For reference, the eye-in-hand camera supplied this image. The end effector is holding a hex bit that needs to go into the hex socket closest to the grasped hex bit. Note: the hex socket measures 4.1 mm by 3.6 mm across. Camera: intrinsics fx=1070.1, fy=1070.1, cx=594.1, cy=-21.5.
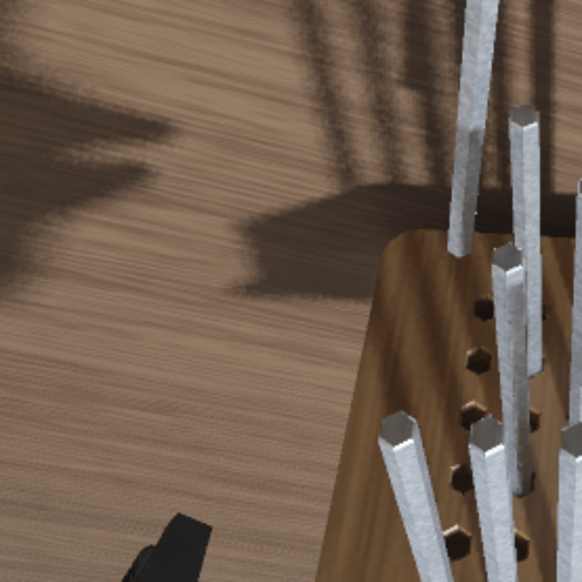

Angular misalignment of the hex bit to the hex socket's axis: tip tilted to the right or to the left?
left
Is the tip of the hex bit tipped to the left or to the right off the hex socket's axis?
left
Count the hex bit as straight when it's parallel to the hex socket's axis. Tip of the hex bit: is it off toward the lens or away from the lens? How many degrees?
Away from the lens, 2°
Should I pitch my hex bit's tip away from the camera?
No.
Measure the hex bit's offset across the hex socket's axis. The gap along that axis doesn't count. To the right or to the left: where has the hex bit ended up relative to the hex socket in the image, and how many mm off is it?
To the left, 0.9 mm
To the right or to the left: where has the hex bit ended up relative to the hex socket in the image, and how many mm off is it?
To the left, 0.9 mm
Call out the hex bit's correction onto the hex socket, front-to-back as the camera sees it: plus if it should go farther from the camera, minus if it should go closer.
-2.0 mm
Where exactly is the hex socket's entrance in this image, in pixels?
(479, 360)
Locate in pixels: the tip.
(459, 246)
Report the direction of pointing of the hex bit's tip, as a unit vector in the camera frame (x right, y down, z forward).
[-0.14, 0.67, 0.73]
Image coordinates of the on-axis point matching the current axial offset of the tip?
(468, 258)
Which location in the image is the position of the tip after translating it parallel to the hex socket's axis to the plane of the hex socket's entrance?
(472, 348)
